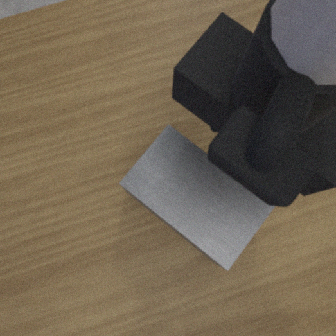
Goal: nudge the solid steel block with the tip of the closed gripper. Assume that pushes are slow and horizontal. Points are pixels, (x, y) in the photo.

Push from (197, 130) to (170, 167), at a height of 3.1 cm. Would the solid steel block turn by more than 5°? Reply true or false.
true
